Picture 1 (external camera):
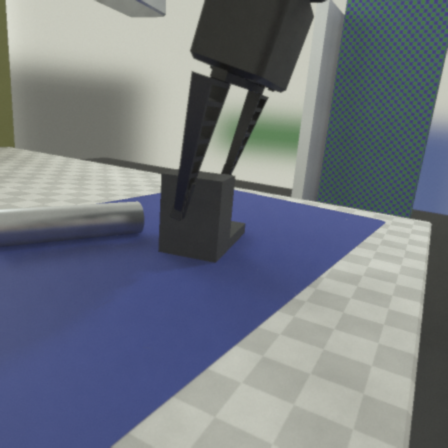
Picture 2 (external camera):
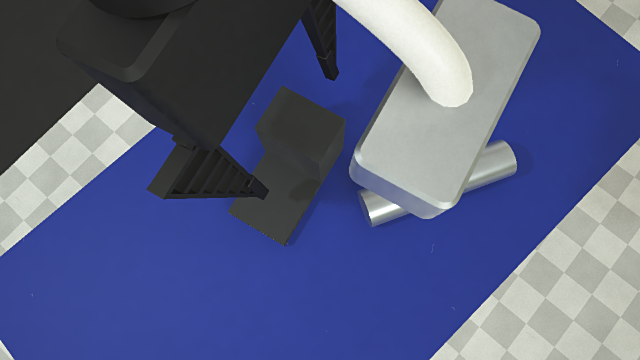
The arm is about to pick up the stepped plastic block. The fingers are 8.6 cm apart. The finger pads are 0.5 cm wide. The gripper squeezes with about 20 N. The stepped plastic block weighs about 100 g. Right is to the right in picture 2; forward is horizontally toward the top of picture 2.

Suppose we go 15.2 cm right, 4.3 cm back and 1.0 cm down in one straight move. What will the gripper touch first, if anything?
Nothing
